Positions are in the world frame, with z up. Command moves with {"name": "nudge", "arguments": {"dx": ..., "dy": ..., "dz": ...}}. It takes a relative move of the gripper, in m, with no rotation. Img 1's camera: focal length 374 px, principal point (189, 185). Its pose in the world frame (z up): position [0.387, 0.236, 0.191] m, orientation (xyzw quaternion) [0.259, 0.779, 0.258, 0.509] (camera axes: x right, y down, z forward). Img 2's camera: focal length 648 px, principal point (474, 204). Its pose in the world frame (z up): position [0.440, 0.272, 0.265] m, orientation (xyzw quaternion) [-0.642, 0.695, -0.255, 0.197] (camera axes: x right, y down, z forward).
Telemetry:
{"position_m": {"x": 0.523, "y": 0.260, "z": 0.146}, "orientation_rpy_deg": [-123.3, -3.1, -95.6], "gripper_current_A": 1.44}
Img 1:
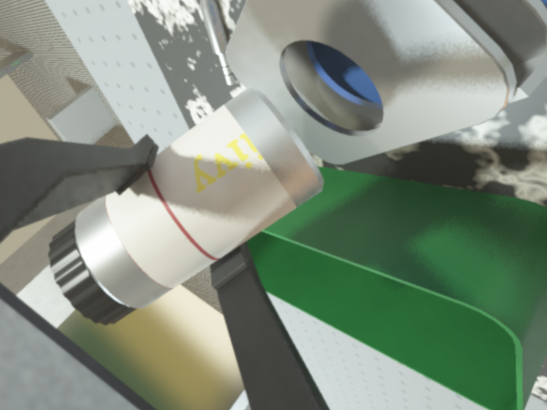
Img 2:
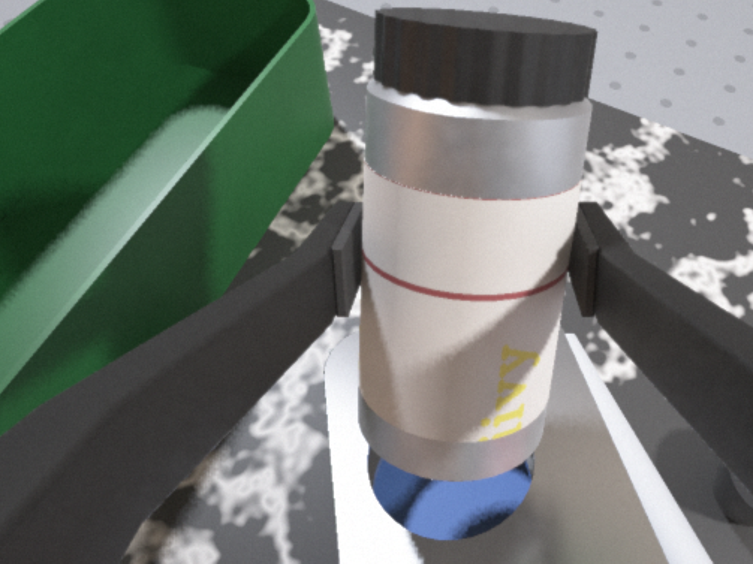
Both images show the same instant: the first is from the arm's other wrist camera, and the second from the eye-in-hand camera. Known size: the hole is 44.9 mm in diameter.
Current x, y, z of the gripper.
{"x": 0.523, "y": 0.260, "z": 0.146}
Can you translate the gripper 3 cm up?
{"name": "nudge", "arguments": {"dx": 0.000, "dy": 0.000, "dz": 0.030}}
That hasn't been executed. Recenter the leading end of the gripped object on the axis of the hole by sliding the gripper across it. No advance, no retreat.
{"name": "nudge", "arguments": {"dx": 0.005, "dy": 0.000, "dz": -0.001}}
